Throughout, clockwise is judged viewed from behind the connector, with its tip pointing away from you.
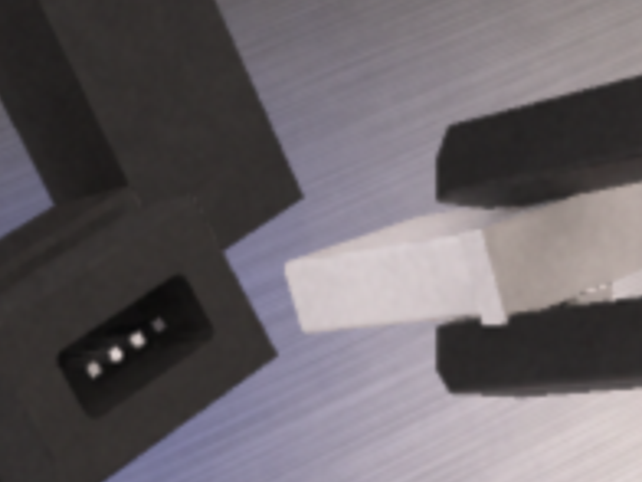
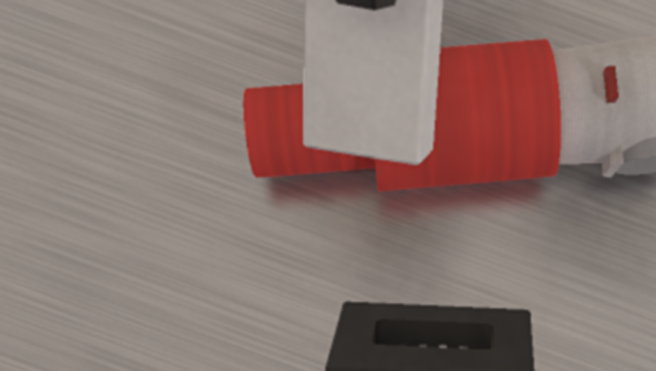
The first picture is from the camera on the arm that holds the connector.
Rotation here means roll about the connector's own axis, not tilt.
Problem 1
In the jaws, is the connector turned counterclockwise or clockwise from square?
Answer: counterclockwise
